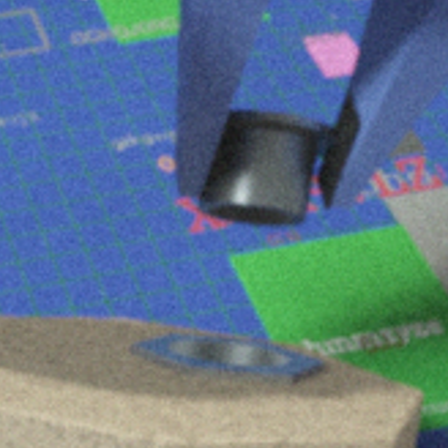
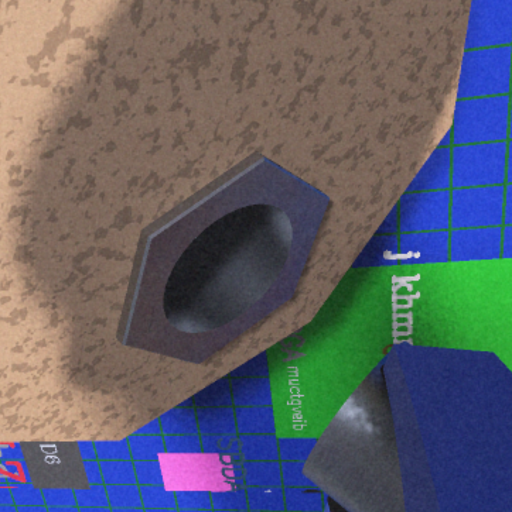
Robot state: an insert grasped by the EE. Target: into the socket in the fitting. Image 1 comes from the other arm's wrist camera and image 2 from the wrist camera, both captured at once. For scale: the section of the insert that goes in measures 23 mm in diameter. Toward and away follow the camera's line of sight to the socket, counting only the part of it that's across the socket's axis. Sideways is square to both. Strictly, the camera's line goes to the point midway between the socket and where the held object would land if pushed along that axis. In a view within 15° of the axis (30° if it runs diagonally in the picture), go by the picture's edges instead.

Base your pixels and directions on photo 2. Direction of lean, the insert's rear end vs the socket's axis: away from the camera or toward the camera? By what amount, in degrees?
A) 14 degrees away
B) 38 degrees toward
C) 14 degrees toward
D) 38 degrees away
A
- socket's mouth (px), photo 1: (227, 352)
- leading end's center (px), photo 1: (250, 215)
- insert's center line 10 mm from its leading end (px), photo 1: (258, 169)
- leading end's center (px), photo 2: (355, 408)
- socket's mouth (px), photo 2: (229, 271)
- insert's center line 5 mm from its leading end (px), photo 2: (388, 433)
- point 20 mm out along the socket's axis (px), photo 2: (314, 349)
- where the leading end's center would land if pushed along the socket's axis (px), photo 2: (214, 274)
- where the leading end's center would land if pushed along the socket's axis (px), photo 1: (229, 355)
